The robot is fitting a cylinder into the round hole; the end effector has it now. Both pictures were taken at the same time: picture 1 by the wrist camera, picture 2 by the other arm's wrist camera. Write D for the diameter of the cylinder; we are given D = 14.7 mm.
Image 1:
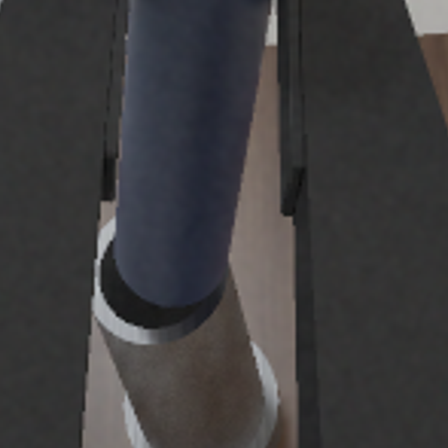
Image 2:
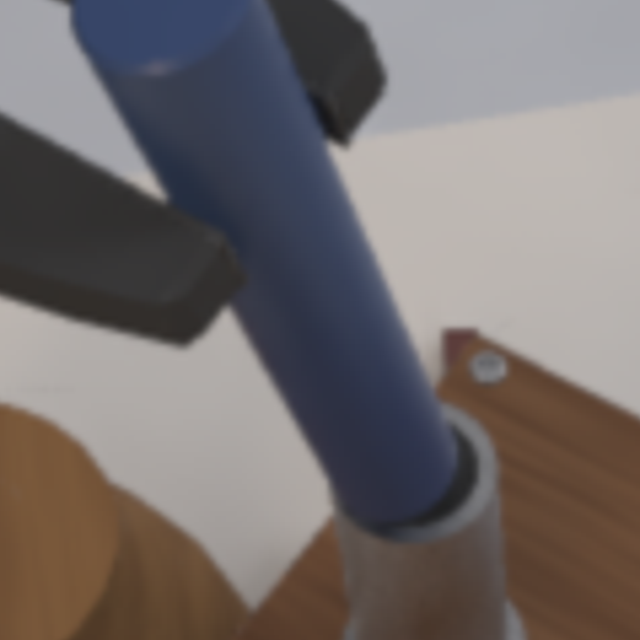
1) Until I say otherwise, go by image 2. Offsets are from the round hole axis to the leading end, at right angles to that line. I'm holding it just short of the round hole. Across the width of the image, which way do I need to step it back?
To the right.

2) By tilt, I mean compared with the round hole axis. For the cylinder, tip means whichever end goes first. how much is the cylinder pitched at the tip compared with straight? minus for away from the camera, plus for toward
-9°

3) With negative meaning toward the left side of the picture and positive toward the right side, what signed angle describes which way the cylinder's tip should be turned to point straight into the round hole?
-8°

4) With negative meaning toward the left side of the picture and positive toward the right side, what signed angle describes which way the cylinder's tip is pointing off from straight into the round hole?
+8°

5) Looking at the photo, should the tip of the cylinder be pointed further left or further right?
It should be pointed further left.

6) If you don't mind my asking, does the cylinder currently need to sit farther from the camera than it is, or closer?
farther

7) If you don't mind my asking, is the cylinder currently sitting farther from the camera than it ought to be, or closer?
closer

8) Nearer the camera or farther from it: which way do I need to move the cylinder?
Farther from it.
